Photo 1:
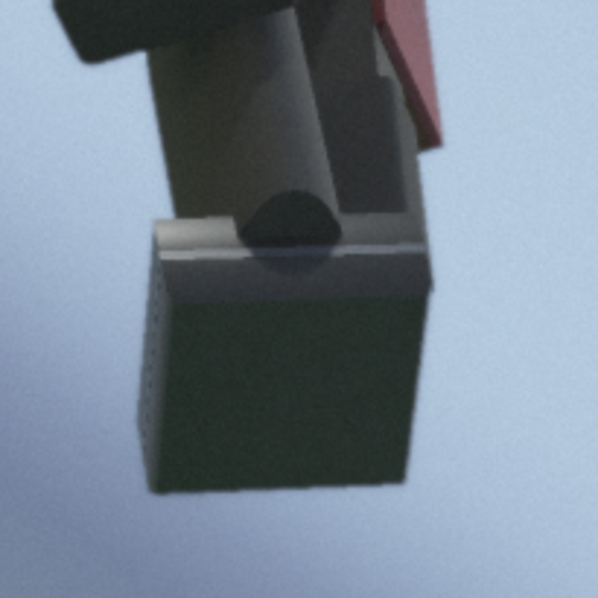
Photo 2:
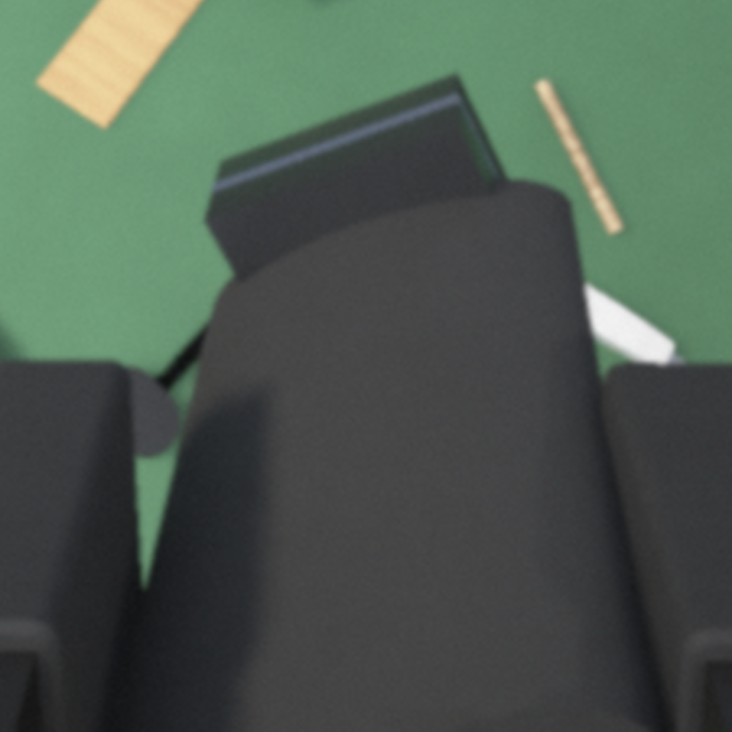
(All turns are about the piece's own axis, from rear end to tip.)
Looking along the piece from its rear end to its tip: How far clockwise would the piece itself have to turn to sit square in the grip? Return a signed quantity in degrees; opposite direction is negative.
+24
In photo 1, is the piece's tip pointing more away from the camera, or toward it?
Toward
